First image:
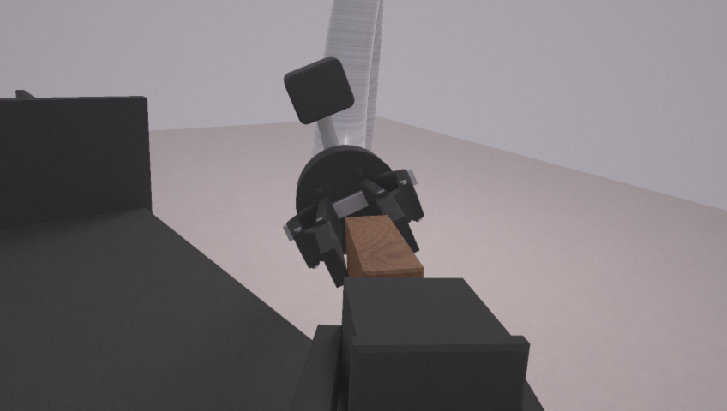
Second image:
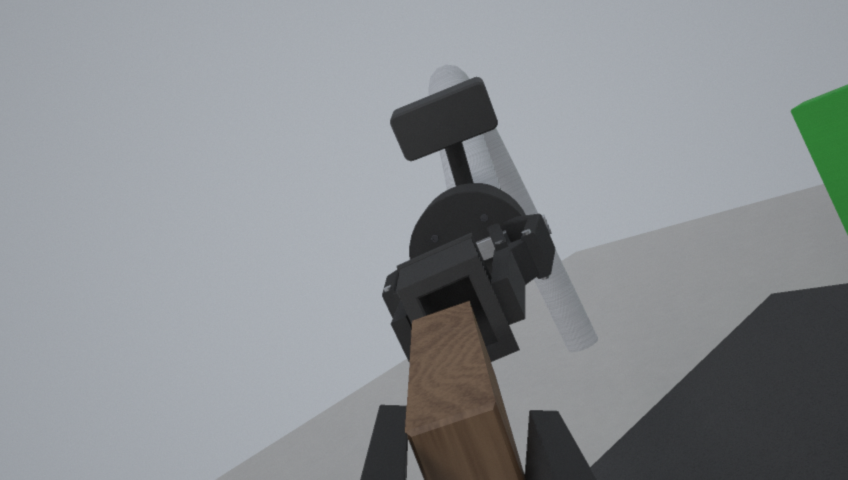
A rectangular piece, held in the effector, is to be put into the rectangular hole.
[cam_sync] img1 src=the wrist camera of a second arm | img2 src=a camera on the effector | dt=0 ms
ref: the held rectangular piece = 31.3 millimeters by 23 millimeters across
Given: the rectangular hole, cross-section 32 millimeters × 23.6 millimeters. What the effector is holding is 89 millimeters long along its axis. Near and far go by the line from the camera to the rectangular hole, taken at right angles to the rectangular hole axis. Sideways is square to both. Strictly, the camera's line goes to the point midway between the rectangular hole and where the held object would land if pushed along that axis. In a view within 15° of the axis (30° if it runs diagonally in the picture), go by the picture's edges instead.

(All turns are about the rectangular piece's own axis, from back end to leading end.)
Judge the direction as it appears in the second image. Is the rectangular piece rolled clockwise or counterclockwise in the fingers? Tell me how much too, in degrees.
Counterclockwise, 21.8°

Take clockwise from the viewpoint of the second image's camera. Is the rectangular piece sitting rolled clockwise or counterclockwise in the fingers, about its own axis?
Counterclockwise

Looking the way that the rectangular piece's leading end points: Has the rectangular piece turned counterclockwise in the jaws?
Yes
